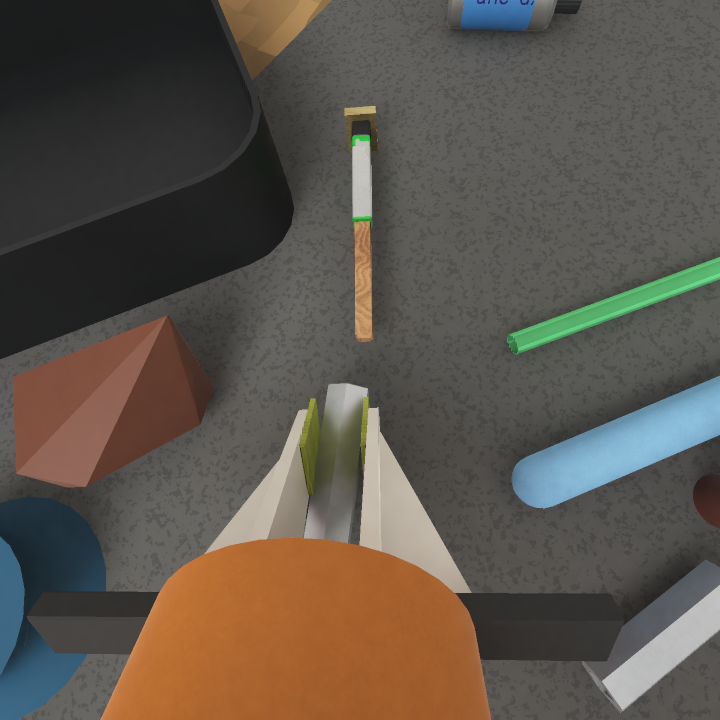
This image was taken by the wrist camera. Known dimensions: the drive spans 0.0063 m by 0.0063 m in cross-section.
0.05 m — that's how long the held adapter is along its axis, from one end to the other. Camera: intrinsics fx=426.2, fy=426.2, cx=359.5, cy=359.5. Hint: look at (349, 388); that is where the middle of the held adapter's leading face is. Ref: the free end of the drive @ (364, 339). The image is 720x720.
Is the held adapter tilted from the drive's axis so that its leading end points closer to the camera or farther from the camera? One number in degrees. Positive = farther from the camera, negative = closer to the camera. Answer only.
-0.2
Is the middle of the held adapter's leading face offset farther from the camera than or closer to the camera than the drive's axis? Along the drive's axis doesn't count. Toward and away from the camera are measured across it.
closer
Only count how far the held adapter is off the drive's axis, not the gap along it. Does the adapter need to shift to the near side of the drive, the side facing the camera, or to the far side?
far
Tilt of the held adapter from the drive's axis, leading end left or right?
right
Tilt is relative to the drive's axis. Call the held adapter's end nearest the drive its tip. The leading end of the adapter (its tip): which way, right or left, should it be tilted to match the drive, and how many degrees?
Left, 8.1°
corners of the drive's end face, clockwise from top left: (356, 337), (371, 337), (371, 342), (357, 342)
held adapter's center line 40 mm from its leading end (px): (331, 510)
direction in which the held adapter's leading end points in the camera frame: [0.13, -0.94, 0.31]
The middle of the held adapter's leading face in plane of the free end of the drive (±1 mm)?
no
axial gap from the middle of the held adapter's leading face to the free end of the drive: 19.1 mm
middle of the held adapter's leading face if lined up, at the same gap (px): (365, 390)
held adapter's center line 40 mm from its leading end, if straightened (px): (349, 511)
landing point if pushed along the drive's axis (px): (349, 337)
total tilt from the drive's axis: 8.1°
